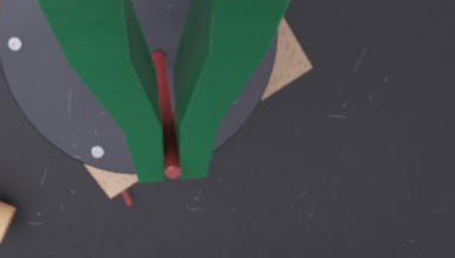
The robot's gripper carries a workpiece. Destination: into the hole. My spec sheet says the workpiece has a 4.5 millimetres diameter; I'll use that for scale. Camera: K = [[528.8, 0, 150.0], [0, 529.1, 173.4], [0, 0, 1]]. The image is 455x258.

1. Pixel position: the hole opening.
(158, 57)
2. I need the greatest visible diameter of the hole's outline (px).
14
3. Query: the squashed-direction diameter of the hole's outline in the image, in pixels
14
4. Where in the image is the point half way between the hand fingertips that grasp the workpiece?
(169, 150)
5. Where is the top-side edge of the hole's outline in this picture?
(158, 50)
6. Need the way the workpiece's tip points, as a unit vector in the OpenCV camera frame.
[-0.05, -0.65, 0.76]
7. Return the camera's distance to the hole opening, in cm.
20.8 cm
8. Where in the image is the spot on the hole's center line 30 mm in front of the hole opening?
(160, 70)
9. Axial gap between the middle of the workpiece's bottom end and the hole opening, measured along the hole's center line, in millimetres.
Hard to tell from nearly end-on: about 0 to 21 mm. A look from the side would settle it.
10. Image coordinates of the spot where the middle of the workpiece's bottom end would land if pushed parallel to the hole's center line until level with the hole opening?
(158, 52)
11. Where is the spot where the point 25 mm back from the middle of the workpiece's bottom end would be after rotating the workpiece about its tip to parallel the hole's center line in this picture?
(159, 67)
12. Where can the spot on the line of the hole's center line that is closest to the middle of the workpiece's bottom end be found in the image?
(159, 60)
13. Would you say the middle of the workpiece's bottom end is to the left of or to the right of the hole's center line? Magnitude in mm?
0 mm
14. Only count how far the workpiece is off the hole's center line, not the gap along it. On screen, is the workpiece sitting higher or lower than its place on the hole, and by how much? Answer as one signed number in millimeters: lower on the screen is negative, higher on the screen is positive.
+2 mm
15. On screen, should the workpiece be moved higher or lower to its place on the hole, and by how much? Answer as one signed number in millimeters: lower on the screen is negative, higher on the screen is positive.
-2 mm
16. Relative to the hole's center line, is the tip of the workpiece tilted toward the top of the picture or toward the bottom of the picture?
up
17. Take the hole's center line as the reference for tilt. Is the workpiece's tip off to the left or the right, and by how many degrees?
The left, 3°
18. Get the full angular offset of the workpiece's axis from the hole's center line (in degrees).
20
